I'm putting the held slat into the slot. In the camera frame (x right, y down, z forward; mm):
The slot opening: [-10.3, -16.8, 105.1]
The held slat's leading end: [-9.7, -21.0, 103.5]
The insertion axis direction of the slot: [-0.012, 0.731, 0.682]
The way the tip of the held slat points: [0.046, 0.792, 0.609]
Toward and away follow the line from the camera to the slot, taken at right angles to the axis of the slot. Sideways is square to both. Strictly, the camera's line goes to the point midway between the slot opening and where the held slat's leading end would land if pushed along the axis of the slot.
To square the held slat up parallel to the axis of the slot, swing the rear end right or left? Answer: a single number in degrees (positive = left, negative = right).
-3
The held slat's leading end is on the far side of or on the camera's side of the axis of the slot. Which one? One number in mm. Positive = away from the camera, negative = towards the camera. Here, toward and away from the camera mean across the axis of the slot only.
1.5
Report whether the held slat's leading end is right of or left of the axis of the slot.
right
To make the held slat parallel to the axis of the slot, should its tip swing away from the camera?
yes
